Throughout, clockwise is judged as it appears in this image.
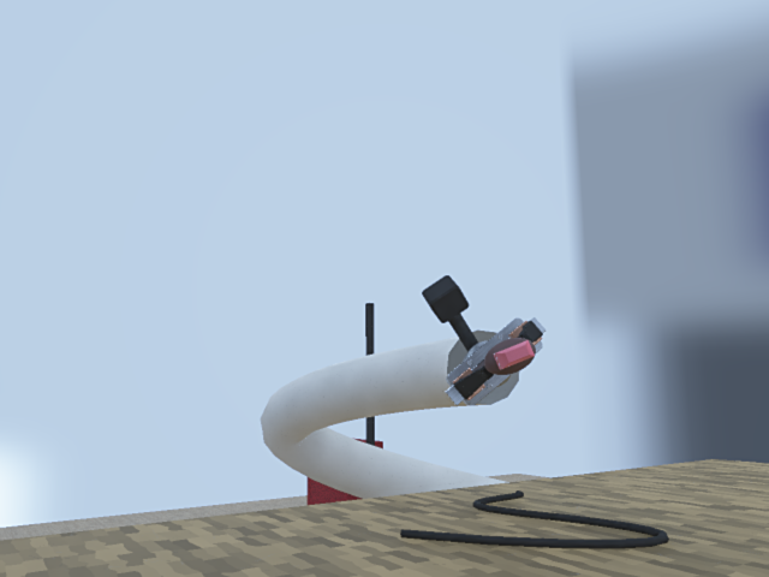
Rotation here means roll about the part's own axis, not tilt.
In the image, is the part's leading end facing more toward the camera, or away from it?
toward
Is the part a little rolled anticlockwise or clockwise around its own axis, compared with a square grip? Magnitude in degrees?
clockwise, 17.8 degrees
